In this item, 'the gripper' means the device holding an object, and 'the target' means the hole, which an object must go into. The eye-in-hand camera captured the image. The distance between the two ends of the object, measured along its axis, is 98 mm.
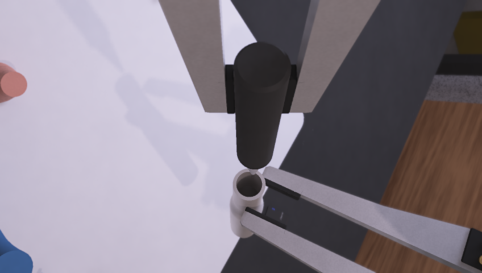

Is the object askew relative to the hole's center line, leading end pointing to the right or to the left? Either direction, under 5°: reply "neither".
neither
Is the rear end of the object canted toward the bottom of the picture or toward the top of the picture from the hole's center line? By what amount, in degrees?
0°
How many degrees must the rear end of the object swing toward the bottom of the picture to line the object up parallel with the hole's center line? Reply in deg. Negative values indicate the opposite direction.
0
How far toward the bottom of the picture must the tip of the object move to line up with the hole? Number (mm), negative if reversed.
4
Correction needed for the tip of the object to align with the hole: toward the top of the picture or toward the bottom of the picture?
Down
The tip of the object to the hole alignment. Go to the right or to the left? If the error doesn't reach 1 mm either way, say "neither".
Left
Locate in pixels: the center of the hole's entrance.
(249, 184)
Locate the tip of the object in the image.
(253, 172)
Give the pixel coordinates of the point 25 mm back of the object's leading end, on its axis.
(254, 155)
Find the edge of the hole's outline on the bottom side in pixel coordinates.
(249, 197)
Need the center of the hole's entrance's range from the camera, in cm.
20.5 cm
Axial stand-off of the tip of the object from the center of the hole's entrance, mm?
Unclear from nearly end-on: roughly 0 to 11 mm. A side view would help.
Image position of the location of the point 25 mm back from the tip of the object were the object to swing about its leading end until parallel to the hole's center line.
(255, 155)
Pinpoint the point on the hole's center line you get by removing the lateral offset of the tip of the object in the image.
(249, 181)
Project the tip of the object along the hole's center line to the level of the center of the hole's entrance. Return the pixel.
(252, 175)
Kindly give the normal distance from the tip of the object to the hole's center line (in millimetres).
4 mm
